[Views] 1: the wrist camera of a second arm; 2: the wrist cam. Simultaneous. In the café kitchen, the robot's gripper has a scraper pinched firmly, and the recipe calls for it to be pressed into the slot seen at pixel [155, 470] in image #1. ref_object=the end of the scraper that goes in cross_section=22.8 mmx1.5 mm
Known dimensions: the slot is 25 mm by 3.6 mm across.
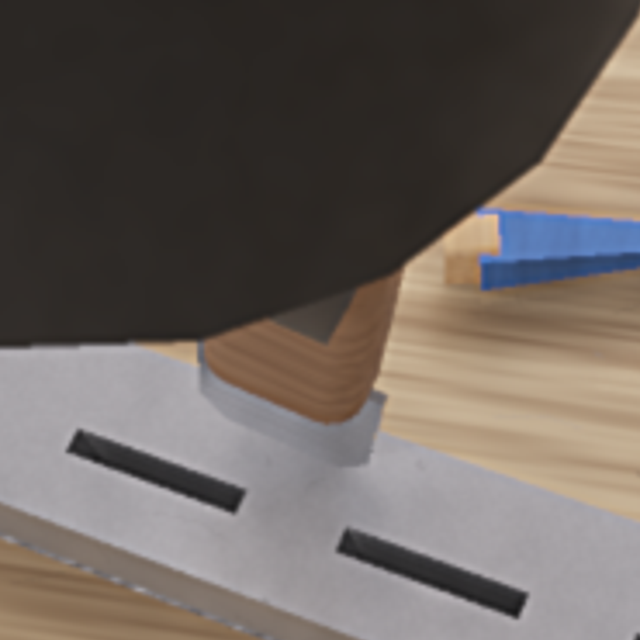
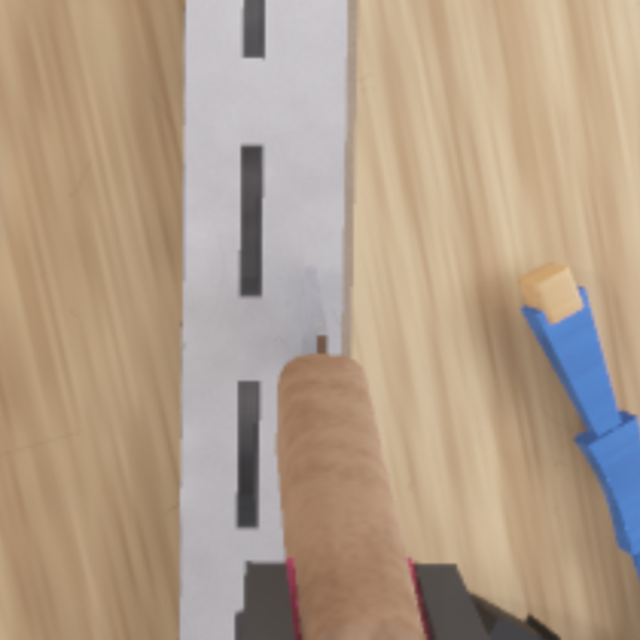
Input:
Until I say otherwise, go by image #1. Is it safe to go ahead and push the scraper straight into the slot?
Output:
Not yet. Swing the scraper's back end 13 deg left and 6 deg up in the image, pivoting on its tip. Shift the scraper 17 mm left and 3 mm down in the image. Then slide it straight in.
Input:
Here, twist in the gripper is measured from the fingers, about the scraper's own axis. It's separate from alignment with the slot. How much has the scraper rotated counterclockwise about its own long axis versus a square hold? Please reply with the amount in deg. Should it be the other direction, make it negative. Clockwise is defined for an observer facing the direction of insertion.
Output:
0
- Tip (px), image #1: x=283, y=440
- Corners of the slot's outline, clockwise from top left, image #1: x=78, y=427, x=247, y=489, x=235, y=515, x=65, y=452
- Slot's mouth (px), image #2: x=251, y=220
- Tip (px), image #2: x=305, y=313
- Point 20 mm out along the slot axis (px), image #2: x=255, y=234
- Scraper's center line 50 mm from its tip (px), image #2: x=329, y=469
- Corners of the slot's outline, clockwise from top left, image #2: x=241, y=144, x=263, y=144, x=261, y=296, x=239, y=296
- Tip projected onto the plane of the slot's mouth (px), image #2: x=304, y=311
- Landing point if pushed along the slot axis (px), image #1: x=287, y=446
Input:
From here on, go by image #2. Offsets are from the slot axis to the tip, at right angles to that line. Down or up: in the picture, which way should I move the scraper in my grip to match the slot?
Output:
up
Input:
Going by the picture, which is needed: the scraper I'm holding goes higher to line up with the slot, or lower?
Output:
higher
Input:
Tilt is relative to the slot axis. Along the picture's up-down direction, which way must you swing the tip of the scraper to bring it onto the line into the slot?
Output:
Downward
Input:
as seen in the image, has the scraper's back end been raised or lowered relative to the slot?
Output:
it's been lowered.
